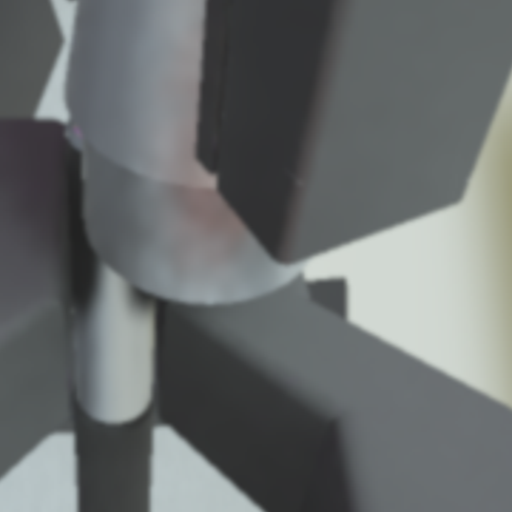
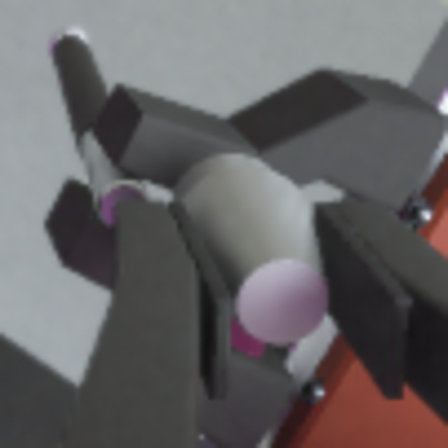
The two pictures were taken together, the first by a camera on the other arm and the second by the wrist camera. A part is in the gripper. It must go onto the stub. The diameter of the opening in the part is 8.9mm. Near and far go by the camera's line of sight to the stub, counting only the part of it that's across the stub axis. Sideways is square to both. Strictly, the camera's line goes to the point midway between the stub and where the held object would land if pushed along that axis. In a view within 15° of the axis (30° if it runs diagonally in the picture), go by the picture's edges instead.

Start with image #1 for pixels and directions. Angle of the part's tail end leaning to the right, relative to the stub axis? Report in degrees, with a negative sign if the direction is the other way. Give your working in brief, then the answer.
Leading end at (202, 217)
10 mm back along its center line: (210, 112)
If it were straight, that would be at (210, 112)
The difference has a component of 0.0 px to the right
At about 14.61 px/mm, that's 0.0 / 14.61 = 0.0 mm
Its tail end leans asin(0.0 / 10) = 0° that way
Final answer: 0
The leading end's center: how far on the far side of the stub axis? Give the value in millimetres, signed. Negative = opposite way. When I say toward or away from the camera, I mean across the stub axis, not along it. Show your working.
Image #1: leading end at (202, 217), stub at (113, 121)
Image #2: leading end at (227, 209), stub at (124, 206)
Let g be the gap along the axis, d the offset away from image #1's camera, and s the offset to the right in image #1
s ≈ 7.3 mm
In image #1 it looks -7.2 mm out along the axis: 0.78 g + 0.63 d - 0.03 s = -7.2
In image #2 it looks 5.5 mm out along the axis: 0.3 g - 0.71 d - 0.63 s = 5.5
Solving: g = 1.9 mm, d = -13.4 mm
Final answer: -13.4
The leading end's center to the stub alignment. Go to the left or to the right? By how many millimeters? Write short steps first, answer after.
Leading end at (202, 217), stub at (113, 121)
Gap along the axis ≈ 1.9 mm
Pushed straight on, it lands at (200, 235)
Its miss has a component of 90.8 px to the right
Scale that way ≈ 12.37 px/mm
Offset = 90.8 / 12.37 = 7.3 mm
Final answer: 7.3 mm left
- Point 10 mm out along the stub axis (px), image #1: (113, 22)
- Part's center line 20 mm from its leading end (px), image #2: (252, 250)
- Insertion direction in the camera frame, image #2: [0.00, -0.31, 0.95]
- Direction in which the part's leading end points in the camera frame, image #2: [0.00, -0.31, 0.95]
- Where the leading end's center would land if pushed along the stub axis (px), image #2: (225, 206)
